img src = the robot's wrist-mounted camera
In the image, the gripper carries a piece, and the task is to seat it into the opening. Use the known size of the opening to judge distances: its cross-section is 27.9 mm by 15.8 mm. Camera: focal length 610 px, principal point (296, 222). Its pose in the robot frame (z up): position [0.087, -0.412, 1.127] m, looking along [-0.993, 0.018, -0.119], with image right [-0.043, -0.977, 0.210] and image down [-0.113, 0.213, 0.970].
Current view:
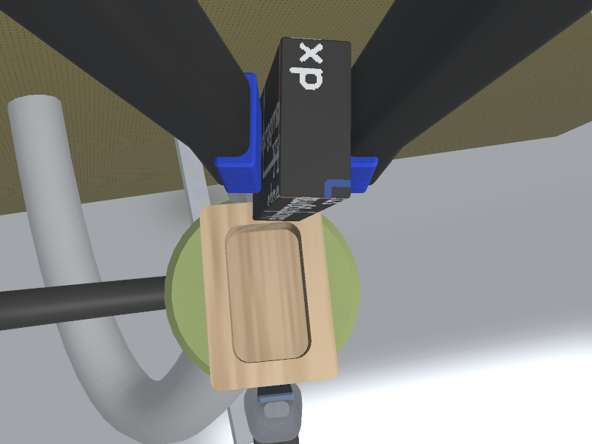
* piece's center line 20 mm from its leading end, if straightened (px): (280, 134)
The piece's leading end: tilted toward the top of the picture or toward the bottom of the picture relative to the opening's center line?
up
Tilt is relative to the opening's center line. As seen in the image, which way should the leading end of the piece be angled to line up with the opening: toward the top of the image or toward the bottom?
bottom
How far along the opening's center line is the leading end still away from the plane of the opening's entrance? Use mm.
Can't tell exactly when looking along the axis: probably 0 to 12 mm. A side view would help.
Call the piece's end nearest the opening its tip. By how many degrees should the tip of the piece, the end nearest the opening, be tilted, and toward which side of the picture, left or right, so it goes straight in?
5.5° to the right
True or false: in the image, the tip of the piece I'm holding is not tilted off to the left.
False
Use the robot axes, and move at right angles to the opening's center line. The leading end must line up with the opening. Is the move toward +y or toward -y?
+y
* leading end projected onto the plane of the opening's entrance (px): (276, 172)
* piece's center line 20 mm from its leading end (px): (291, 149)
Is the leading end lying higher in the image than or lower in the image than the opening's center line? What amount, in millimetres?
25.0 mm higher
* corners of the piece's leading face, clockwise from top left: (254, 113), (301, 116), (300, 221), (252, 220)
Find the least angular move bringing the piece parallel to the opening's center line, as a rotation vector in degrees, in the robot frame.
[1, 8, 4]
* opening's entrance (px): (267, 290)
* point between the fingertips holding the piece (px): (296, 151)
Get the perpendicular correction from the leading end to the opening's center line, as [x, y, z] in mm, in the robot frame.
[2.5, 6.8, 24.0]
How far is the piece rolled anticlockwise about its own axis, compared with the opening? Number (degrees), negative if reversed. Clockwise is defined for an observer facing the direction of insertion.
-5.4
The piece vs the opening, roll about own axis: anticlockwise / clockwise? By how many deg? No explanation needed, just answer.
5.4° clockwise
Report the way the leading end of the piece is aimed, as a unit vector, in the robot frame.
[-0.98, 0.18, -0.08]
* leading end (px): (277, 167)
